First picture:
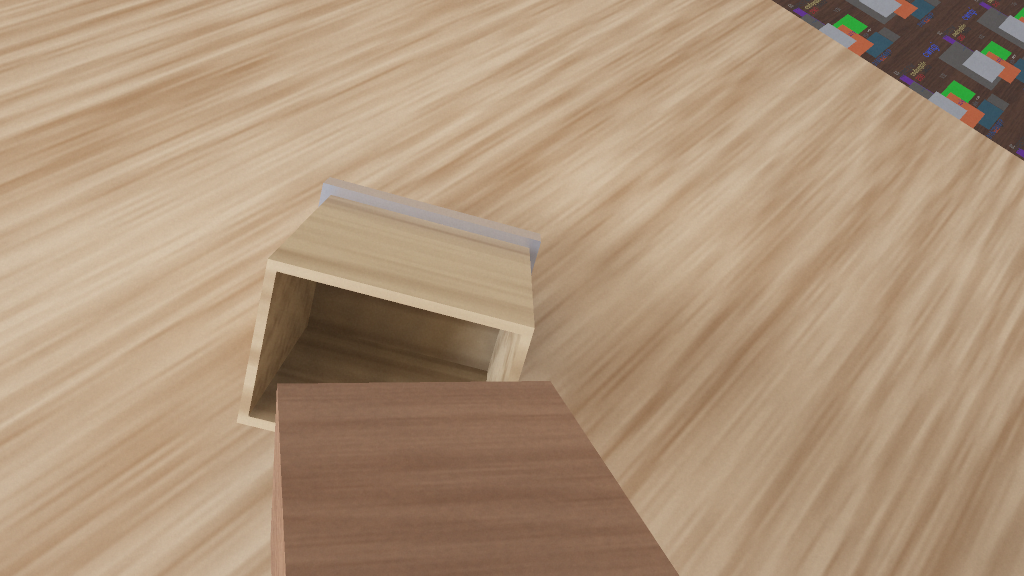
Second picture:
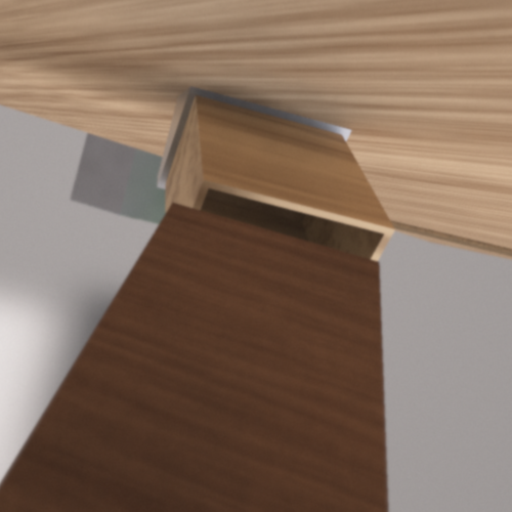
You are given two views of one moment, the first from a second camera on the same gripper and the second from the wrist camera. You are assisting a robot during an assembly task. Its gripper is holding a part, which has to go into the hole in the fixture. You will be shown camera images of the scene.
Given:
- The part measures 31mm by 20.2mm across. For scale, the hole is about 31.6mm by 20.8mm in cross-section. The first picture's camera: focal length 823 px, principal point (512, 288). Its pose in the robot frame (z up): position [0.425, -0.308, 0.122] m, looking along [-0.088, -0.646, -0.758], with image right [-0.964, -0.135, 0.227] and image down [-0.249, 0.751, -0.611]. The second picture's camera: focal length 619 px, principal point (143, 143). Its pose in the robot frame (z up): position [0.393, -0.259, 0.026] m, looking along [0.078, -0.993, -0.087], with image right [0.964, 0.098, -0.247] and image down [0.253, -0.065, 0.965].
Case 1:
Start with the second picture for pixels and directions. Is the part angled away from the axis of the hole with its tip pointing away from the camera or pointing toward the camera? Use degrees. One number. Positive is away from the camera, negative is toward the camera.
+8

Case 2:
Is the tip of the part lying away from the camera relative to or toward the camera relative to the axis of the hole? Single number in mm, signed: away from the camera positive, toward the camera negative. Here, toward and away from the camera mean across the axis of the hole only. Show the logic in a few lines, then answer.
The second picture: tip at (257, 284), hole at (275, 258)
The first picture: tip at (411, 457), hole at (382, 376)
Let g be the gap along the axis, d the offset away from the second picture's camera, and s the offset to the right in the second picture
s ≈ -3.7 mm
In the second picture it looks 3.2 mm out along the axis: 0.62 g + 0.79 d + 0.02 s = 3.2
In the first picture it looks 7.8 mm out along the axis: 0.44 g - 0.73 d + 0.52 s = 7.8
Solving: g = 12.6 mm, d = -5.7 mm
So: -5.7

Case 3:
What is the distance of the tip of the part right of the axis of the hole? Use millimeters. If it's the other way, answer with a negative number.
-3.7

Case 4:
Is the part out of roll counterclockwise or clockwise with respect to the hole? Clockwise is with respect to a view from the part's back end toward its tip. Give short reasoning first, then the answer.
Across its tip, its midline runs from (163, 255) to (359, 315)
Matched to the hole, that would run from (166, 244) to (354, 326)
So it's rolled about 8° counterclockwise
So: counterclockwise

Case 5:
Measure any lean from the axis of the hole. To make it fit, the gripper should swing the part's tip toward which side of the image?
Left

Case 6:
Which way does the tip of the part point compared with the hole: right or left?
Right
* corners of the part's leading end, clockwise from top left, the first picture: (276, 382), (549, 379), (525, 520), (270, 537)
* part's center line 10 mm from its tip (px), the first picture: (427, 510)
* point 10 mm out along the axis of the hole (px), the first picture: (369, 412)
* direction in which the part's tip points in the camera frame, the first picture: [-0.27, -0.38, 0.88]
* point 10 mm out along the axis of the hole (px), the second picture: (284, 296)
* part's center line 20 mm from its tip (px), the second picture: (233, 372)
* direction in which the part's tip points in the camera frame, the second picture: [0.32, -0.36, 0.88]
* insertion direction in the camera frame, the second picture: [0.04, -0.45, 0.89]
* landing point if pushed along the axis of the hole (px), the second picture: (248, 236)
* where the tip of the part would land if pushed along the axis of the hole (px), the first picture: (422, 408)
